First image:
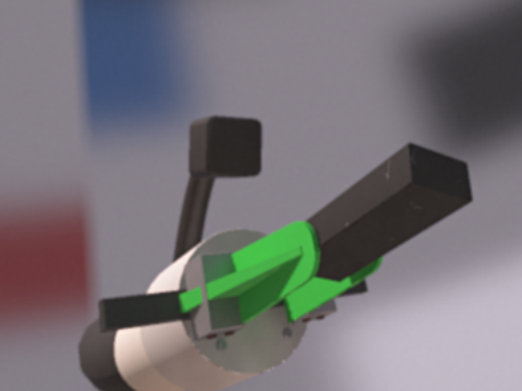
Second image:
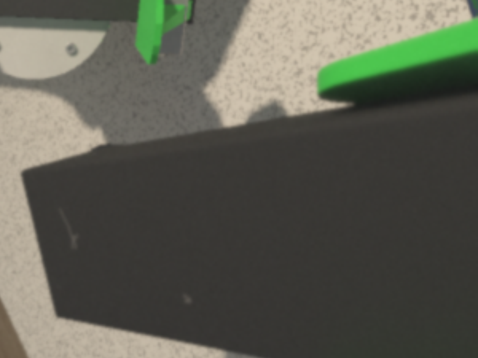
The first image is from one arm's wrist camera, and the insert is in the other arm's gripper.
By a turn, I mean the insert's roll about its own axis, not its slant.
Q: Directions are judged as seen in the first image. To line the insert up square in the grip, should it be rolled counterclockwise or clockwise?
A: Counterclockwise
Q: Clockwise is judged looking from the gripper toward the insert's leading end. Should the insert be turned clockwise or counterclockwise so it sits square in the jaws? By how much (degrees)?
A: 16° clockwise
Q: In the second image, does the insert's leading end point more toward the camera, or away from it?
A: Away
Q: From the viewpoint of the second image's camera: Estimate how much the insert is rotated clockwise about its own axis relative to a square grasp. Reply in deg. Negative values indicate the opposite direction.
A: -16
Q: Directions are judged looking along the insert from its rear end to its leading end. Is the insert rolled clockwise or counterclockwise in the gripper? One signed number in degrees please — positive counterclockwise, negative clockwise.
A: 16
